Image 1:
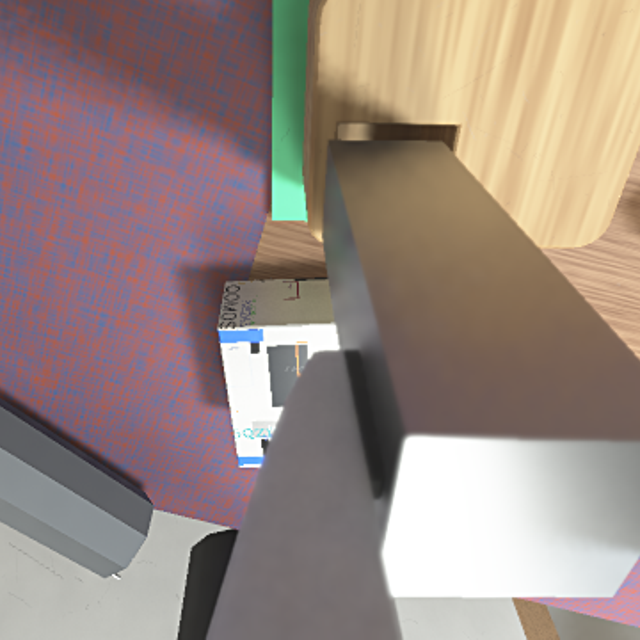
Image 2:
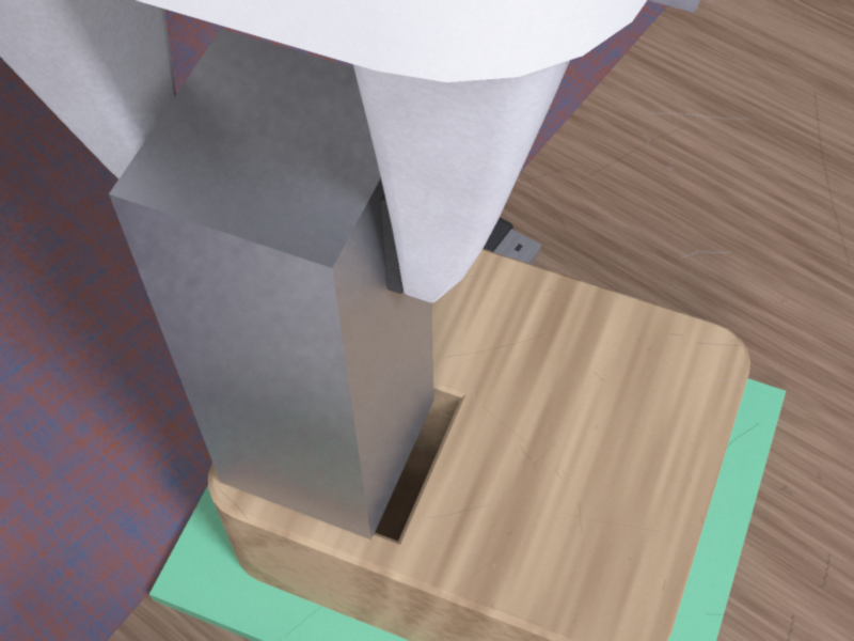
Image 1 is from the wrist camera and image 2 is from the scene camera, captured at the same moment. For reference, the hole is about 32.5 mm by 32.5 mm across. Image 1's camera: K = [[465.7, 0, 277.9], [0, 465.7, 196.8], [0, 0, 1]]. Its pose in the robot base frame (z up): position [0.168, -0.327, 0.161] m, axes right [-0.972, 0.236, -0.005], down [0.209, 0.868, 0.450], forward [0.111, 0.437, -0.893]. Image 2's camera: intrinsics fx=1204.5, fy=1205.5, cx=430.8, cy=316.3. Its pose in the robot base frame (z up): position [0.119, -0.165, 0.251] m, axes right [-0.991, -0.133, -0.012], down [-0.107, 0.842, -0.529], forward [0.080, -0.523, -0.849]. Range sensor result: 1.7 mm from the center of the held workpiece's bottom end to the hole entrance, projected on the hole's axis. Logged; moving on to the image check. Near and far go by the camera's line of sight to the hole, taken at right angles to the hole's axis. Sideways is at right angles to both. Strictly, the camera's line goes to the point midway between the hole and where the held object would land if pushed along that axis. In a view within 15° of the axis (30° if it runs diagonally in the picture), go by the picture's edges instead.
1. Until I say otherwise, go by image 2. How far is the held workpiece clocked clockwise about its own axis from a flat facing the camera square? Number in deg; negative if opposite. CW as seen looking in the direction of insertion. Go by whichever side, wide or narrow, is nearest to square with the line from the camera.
34
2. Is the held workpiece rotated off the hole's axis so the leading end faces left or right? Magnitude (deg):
0°
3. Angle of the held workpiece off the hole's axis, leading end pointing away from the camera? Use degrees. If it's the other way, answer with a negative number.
0
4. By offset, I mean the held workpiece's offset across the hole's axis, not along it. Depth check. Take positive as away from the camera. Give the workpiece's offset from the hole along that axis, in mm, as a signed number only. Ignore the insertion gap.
-0.6
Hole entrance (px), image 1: (391, 179)
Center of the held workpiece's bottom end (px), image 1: (378, 191)
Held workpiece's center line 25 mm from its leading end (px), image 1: (398, 238)
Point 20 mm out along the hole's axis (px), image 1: (408, 213)
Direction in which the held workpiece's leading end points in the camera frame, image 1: [0.00, -0.45, 0.89]
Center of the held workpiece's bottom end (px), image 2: (329, 440)
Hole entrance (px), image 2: (353, 437)
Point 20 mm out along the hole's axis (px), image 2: (346, 388)
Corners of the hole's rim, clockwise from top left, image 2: (312, 344), (461, 395), (398, 540), (241, 480)
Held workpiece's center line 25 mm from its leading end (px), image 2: (317, 377)
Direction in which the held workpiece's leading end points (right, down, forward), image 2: [0.01, 0.53, 0.85]
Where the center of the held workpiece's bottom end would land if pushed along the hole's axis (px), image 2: (329, 444)
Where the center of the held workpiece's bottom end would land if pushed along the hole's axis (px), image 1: (377, 189)
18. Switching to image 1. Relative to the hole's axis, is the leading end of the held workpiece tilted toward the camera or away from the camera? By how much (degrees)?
0°
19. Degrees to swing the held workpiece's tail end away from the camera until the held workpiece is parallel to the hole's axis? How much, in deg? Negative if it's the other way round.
0
